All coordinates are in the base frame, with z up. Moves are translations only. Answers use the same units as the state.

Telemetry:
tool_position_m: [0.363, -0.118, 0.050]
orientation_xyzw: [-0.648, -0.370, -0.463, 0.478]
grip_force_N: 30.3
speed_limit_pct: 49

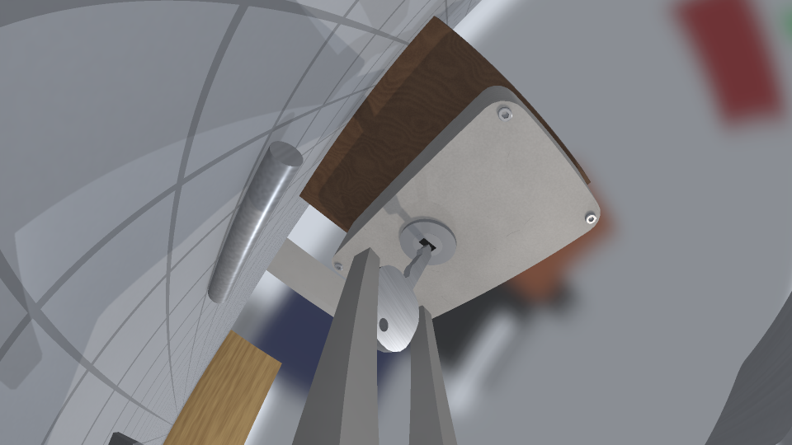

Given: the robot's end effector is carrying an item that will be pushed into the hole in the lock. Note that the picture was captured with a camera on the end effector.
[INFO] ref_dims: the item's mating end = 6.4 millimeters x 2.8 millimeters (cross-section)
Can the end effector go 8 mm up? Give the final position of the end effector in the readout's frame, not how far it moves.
[0.363, -0.118, 0.058]

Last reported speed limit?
49%
